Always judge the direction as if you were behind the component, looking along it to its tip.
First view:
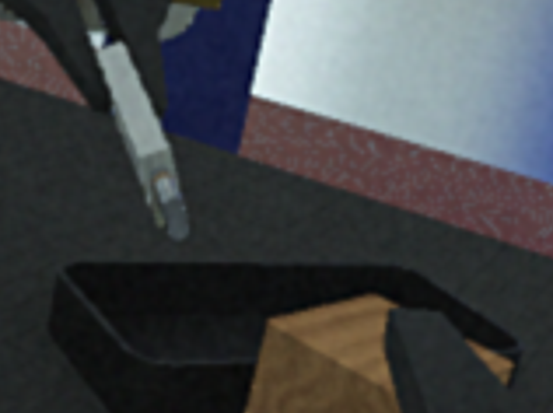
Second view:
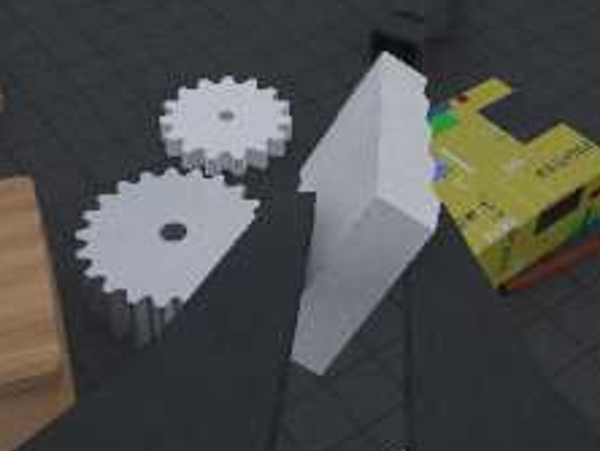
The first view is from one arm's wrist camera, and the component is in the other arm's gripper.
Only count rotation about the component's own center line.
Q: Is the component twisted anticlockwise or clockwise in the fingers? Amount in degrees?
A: 29 deg clockwise
